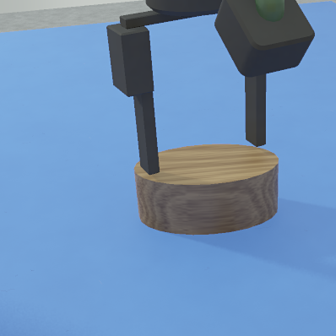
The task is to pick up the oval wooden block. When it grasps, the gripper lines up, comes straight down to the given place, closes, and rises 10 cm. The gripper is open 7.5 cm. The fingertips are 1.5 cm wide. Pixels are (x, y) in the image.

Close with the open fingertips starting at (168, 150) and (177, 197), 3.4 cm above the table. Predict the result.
It's held firmly, and lifts cleanly.
